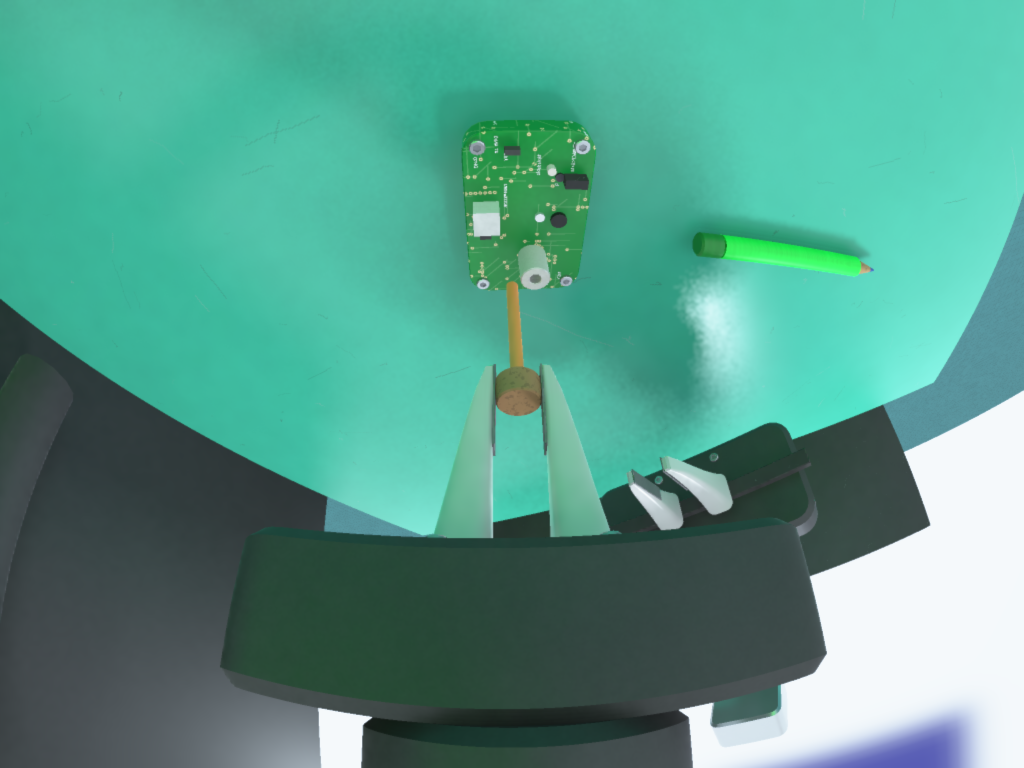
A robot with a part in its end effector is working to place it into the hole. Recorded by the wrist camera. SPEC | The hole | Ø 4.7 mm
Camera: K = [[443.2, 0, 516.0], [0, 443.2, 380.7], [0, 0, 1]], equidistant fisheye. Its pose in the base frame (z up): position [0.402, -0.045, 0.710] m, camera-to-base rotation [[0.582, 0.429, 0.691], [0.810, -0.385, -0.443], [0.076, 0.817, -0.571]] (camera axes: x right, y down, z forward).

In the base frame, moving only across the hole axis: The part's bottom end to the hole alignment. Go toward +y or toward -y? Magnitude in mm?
9 mm +y

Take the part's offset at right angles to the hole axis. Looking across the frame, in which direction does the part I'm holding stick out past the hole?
To the left.

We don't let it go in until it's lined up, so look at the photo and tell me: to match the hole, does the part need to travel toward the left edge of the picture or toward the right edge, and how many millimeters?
Toward the right edge, 9 mm

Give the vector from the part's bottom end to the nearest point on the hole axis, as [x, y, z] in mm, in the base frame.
[3.2, 8.9, 0.0]

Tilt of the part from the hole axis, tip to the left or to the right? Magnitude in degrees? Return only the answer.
1 deg right

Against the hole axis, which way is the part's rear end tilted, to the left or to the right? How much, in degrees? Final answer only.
1 deg left

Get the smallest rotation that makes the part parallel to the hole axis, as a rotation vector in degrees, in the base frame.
[1, 5, 0]

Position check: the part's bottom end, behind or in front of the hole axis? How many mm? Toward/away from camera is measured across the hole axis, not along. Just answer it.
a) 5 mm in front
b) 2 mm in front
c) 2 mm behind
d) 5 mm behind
c

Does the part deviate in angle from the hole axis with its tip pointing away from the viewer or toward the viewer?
away

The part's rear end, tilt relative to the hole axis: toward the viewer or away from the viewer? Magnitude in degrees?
5 deg toward

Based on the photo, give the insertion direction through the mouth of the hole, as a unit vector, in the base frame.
[0.00, 0.00, -1.00]
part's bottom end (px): (512, 286)
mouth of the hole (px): (535, 279)
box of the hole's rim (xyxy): [529, 274, 541, 283]
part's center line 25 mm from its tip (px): (514, 330)
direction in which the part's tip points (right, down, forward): [-0.04, -0.77, 0.64]
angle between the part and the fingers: 2 deg
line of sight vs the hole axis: 42 deg

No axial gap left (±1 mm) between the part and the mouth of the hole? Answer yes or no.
yes
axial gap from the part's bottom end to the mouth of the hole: 0 mm
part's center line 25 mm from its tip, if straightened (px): (516, 334)
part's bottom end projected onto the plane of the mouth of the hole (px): (511, 285)
